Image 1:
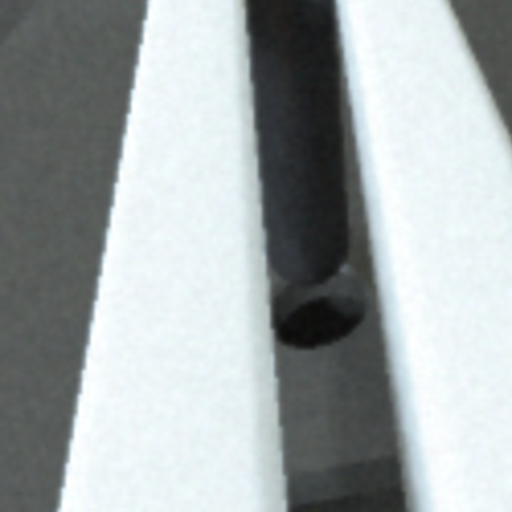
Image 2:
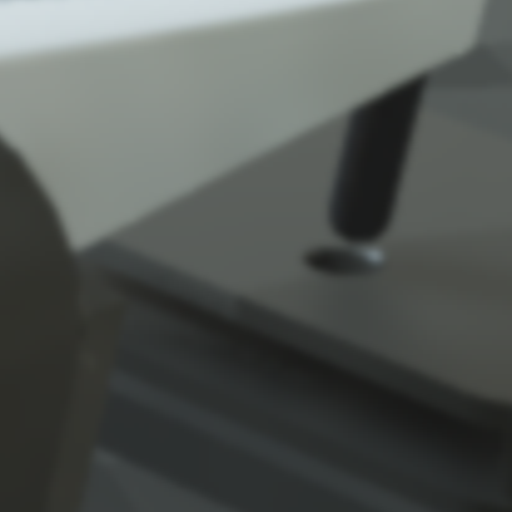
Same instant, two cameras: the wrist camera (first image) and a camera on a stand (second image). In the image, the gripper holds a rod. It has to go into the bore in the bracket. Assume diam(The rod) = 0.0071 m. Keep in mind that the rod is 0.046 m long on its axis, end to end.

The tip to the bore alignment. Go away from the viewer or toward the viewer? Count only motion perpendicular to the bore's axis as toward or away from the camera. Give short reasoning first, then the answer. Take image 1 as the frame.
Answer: Image 1: tip at (308, 273), bore at (316, 304)
Image 2: tip at (353, 239), bore at (344, 260)
Let g be the gap along the axis, d the offset away from image 1's camera, and s the offset to the right in image 1
s ≈ 0.1 mm
In image 1 it looks 2.4 mm out along the axis: 0.74 g + 0.67 d = 2.4
In image 2 it looks 2.3 mm out along the axis: 0.94 g + 0.29 d - 0.19 s = 2.3
Solving: g = 2.1 mm, d = 1.3 mm
So: toward
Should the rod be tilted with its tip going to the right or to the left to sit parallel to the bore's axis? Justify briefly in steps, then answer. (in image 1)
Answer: Tip at (308, 273)
20 mm back along its center line: (294, 70)
If it were straight, that would be at (244, 78)
The difference has a component of 49.8 px to the right
At about 12.88 px/mm, that's 49.8 / 12.88 = 3.9 mm
Its top leans asin(3.9 / 20) = 11° that way, so its tip points to the left
So: right
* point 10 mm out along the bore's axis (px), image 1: (285, 209)
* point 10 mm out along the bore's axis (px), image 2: (350, 173)
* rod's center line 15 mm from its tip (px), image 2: (382, 118)
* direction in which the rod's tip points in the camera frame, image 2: [-0.22, 0.87, 0.44]
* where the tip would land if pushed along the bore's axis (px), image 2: (351, 258)
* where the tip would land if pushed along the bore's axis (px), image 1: (314, 293)
